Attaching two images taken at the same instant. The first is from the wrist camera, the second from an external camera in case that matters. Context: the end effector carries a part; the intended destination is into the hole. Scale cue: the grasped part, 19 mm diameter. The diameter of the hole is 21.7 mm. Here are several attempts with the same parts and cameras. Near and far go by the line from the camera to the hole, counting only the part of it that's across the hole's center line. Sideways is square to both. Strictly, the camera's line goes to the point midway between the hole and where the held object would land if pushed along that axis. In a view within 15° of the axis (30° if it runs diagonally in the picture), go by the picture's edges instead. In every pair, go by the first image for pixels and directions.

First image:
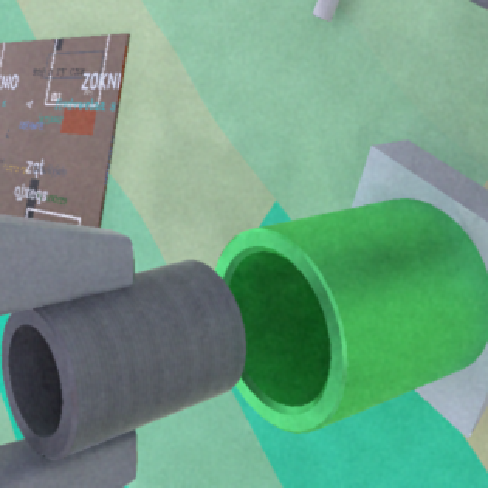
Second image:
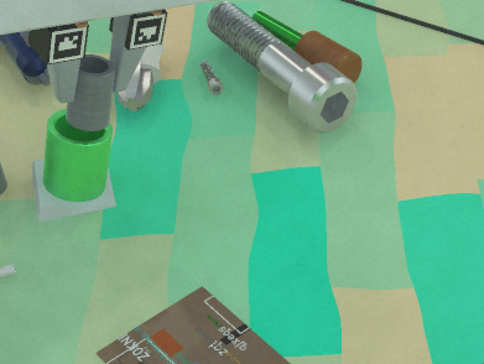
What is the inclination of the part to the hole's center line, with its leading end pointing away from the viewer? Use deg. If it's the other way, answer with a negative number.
2

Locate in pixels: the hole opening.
(270, 328)

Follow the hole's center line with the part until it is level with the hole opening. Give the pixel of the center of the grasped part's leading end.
(243, 314)

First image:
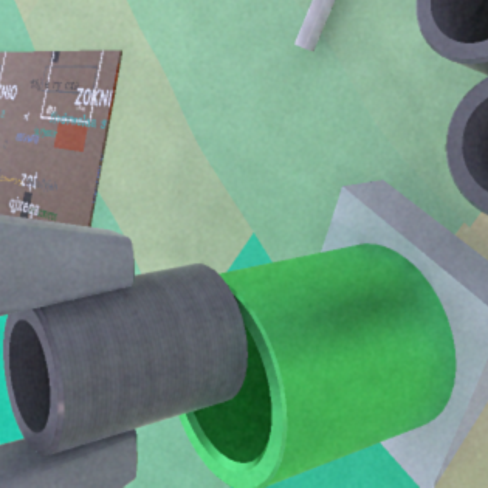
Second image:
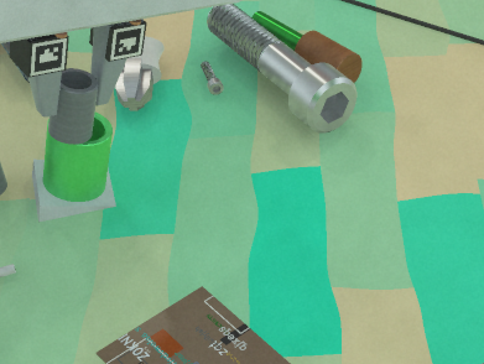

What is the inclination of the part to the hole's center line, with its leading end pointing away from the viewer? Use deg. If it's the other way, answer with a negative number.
-1

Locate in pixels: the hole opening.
(218, 381)

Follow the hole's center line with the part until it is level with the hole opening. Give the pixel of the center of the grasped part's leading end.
(208, 330)

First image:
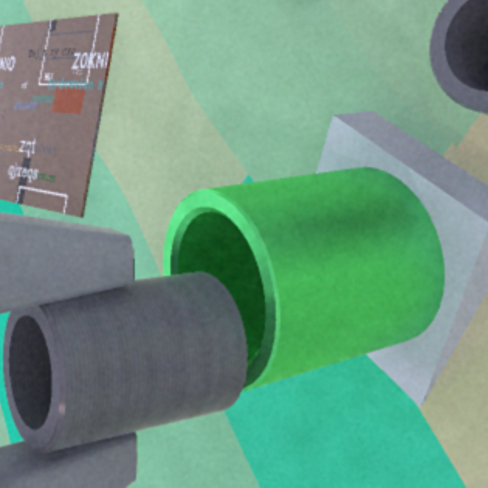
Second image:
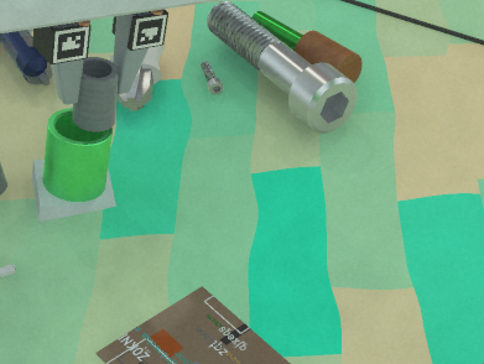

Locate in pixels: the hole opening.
(214, 288)

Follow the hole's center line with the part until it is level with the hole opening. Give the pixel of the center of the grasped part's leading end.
(217, 337)

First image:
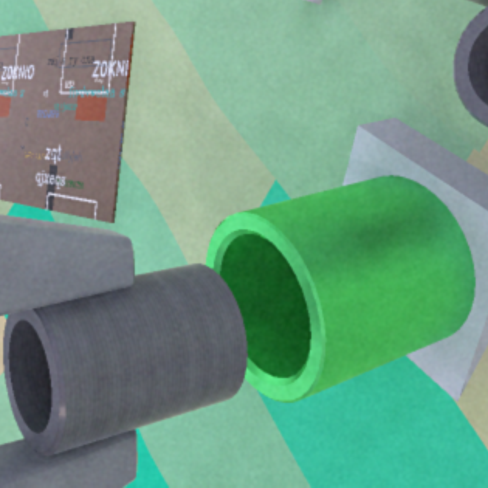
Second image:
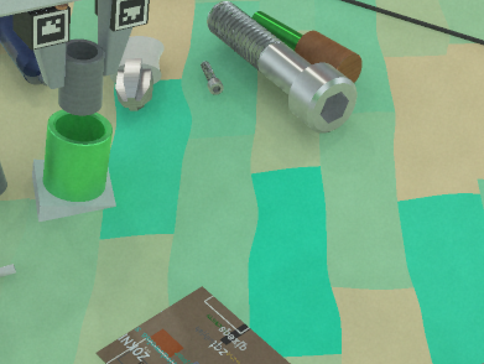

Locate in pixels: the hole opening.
(258, 306)

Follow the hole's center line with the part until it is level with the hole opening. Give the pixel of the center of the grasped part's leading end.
(267, 310)

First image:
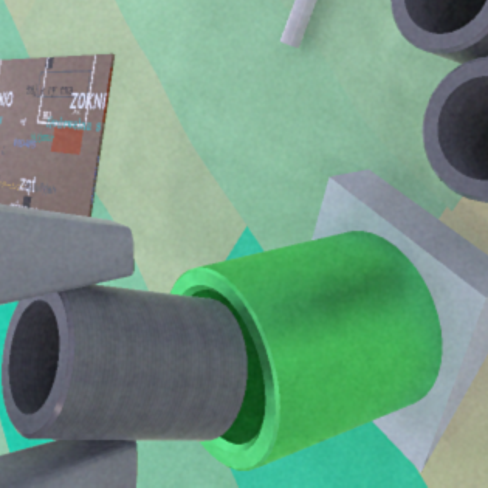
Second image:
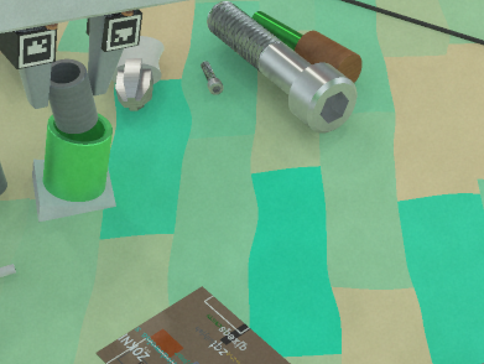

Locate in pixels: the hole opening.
(214, 366)

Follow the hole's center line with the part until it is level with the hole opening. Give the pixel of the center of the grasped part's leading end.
(220, 362)

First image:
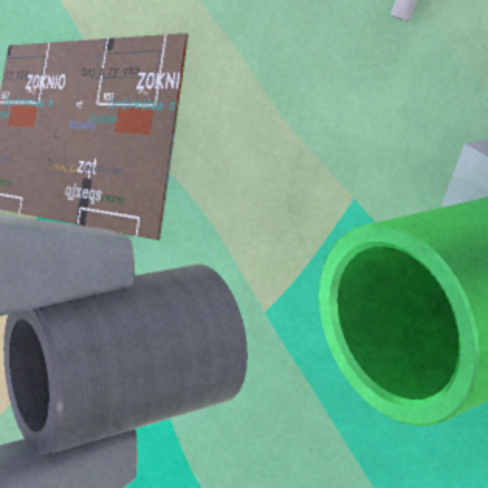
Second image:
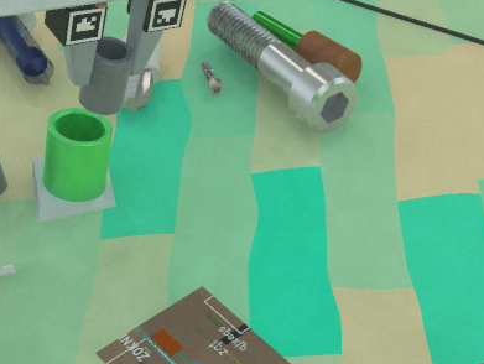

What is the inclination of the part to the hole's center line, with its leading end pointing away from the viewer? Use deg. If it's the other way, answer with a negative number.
-5

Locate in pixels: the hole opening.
(390, 322)

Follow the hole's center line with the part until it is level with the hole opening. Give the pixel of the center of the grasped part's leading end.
(319, 298)
